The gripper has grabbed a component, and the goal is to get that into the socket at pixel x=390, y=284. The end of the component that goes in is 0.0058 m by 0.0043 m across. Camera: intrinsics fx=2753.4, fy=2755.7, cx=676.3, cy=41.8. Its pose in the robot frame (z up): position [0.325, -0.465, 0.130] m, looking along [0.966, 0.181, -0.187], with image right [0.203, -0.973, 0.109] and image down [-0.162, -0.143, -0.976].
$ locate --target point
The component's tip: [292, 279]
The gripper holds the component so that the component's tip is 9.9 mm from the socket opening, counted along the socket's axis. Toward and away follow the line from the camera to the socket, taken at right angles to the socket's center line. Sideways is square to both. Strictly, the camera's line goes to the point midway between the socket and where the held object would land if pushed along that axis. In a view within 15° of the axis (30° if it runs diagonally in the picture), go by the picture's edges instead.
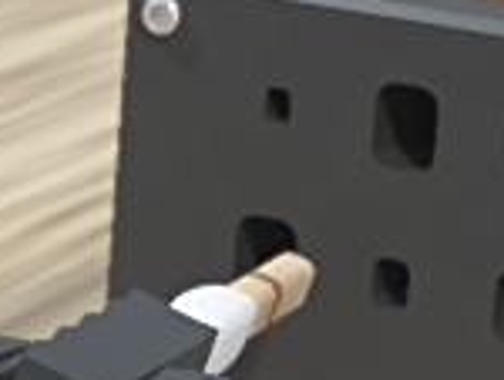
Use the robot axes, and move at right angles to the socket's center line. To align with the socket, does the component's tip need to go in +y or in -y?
-y

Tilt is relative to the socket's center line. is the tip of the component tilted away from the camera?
yes

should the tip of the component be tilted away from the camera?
no

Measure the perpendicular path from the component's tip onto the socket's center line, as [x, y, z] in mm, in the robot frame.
[-0.7, -7.8, -1.4]

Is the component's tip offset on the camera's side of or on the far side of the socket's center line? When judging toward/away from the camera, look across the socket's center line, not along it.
Far side

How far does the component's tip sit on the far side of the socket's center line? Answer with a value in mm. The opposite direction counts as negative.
+5.3

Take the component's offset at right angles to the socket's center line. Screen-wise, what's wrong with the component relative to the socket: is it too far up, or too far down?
It's too far up on the screen.

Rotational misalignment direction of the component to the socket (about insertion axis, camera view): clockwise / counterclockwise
clockwise

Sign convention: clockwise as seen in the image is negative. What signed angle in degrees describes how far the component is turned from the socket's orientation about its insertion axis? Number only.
-16

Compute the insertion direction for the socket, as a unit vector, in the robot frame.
[1.00, -0.09, 0.00]

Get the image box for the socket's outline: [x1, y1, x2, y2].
[371, 257, 410, 311]

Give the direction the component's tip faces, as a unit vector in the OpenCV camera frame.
[0.24, -0.14, 0.96]

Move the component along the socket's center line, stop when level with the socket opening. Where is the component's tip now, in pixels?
[329, 260]
